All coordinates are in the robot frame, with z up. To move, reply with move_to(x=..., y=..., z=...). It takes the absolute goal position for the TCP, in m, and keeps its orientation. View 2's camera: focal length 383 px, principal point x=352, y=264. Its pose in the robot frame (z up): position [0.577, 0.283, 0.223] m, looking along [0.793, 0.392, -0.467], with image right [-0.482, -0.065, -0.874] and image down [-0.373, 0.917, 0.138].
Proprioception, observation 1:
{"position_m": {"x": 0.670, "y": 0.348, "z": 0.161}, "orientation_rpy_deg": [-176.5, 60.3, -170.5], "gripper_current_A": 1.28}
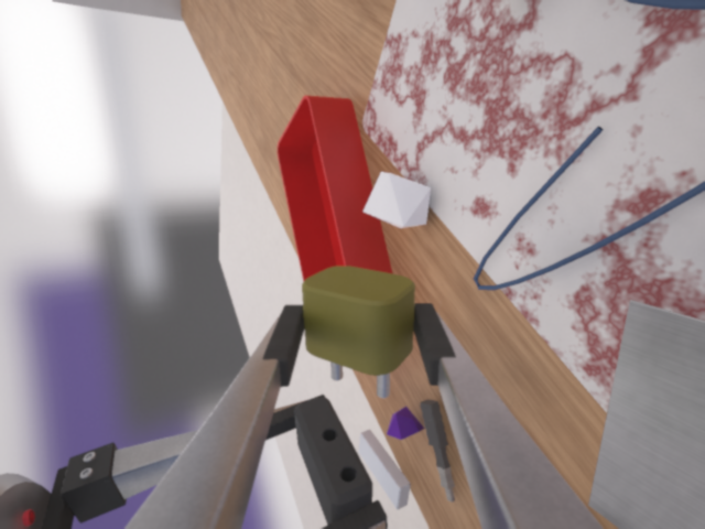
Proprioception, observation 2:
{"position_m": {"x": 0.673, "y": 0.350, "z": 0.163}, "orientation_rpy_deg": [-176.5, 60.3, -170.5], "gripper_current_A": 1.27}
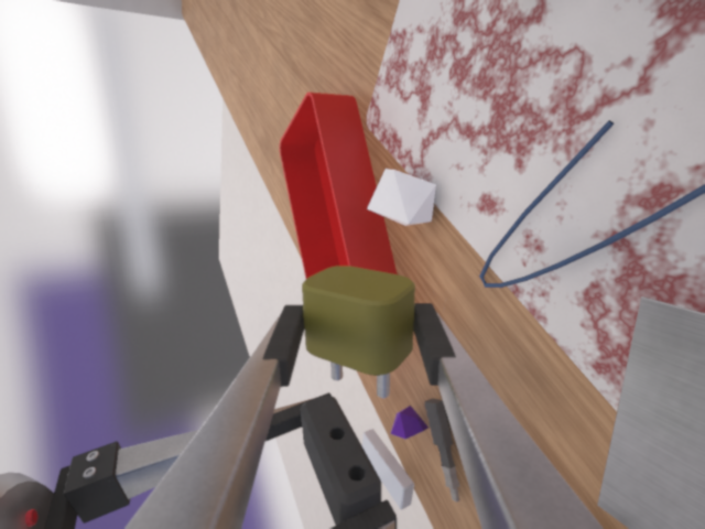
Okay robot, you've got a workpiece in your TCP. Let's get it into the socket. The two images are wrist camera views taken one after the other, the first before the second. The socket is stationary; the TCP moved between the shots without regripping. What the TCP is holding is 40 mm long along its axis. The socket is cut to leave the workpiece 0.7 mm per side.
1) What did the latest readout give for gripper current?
1.27 A

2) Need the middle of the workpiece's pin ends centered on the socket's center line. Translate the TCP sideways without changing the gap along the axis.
move_to(x=0.673, y=0.350, z=0.169)

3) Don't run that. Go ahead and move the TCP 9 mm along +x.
move_to(x=0.682, y=0.350, z=0.163)
